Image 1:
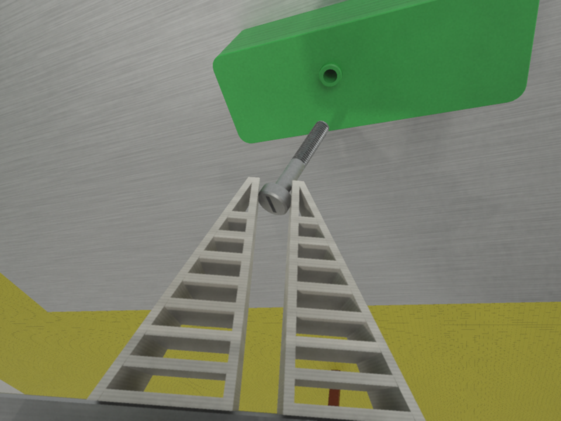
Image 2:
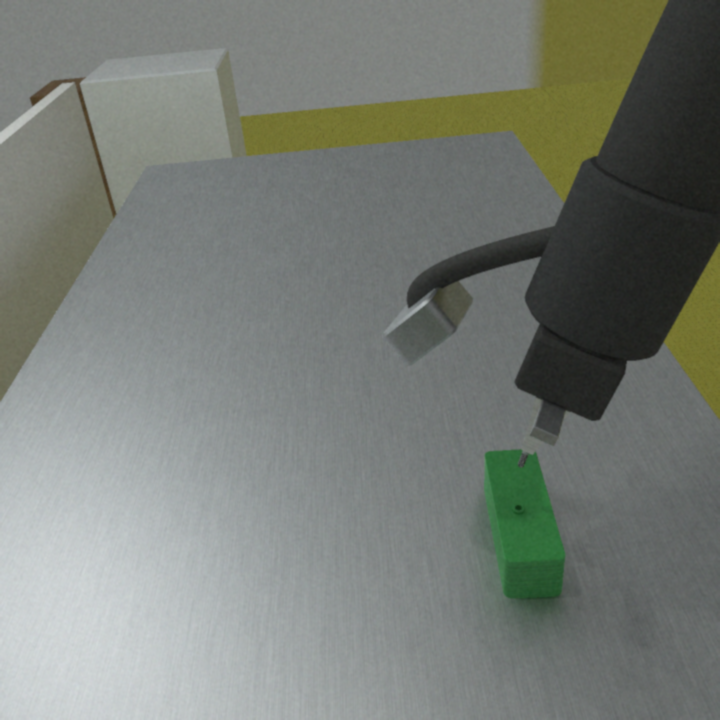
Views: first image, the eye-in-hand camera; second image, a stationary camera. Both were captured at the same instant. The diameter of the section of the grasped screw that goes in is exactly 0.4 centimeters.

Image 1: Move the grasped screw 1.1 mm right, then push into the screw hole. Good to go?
No. That move goes the wrong way. Swing the grasped screw's back end 15 degrees right and 13 degrees to the near side, pivoting on its tip. Move the grasped screw 1.1 mm left. Then guide it straight in.
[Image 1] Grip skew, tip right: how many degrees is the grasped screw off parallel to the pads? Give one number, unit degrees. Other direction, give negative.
24
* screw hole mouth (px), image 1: (330, 76)
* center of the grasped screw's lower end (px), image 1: (322, 126)
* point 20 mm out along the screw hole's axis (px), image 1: (324, 101)
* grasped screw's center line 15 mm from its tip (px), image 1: (298, 163)
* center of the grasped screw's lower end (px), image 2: (520, 465)
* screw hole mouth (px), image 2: (518, 507)
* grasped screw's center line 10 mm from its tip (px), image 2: (524, 456)
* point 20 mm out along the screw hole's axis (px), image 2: (519, 484)
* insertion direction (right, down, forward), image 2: [0.08, 0.83, 0.55]
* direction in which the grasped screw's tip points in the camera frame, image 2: [-0.02, 0.61, 0.79]
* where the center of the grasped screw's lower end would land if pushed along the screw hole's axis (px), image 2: (519, 506)
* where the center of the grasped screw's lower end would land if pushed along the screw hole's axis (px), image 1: (333, 76)
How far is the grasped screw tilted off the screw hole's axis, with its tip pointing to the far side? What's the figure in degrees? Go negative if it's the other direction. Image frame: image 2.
17
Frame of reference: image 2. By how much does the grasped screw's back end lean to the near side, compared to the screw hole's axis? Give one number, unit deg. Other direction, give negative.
17
